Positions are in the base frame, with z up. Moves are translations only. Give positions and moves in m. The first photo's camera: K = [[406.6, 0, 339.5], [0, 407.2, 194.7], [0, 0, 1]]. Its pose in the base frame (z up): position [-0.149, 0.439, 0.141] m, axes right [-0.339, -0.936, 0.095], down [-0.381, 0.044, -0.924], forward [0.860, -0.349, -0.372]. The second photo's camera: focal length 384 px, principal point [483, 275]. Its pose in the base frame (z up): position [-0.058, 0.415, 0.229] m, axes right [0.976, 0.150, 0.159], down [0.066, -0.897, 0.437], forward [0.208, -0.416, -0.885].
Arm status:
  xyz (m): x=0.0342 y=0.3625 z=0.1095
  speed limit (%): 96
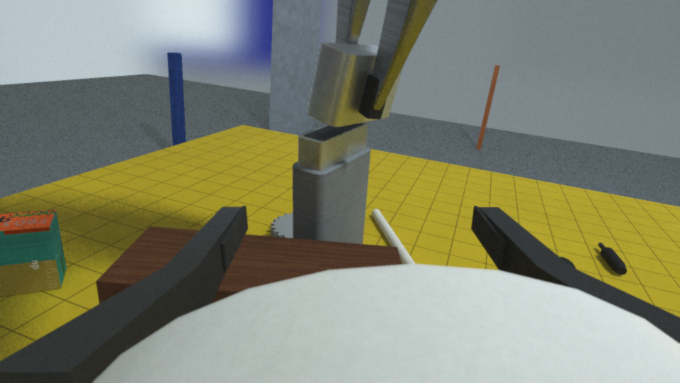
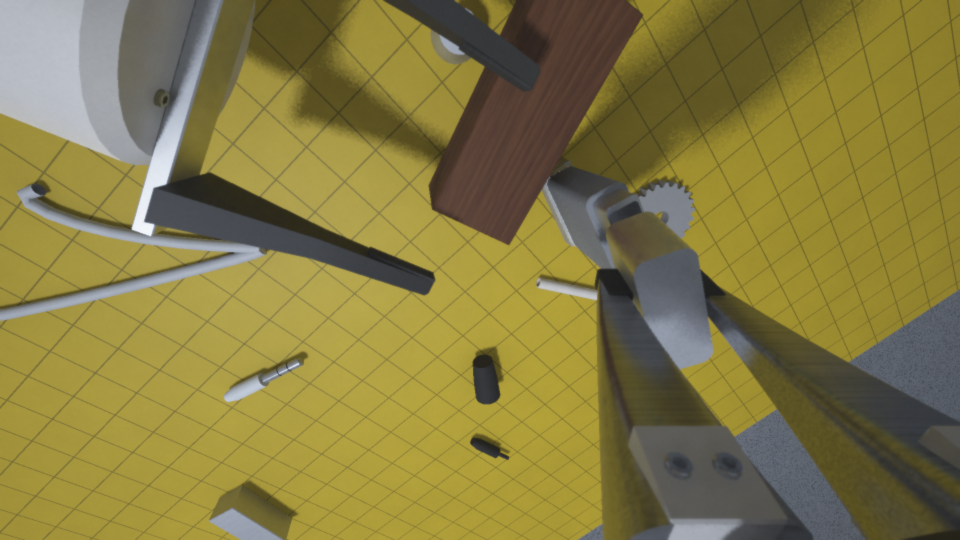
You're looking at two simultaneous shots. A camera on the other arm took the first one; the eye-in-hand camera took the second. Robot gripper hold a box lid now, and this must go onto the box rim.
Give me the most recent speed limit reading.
96%

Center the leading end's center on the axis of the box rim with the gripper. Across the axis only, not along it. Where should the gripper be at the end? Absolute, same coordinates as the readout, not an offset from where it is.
x=0.0342 y=0.3698 z=0.1090

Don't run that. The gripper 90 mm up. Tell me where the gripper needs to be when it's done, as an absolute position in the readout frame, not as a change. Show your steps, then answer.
Now at x=0.0342 y=0.3625 z=0.1095
Move by x=0.0000 y=0.0000 z=0.0900
x: 0.0342 + 0.0000 = 0.0342
y: 0.3625 + 0.0000 = 0.3625
z: 0.1095 + 0.0900 = 0.1995
Answer: x=0.0342 y=0.3625 z=0.1995
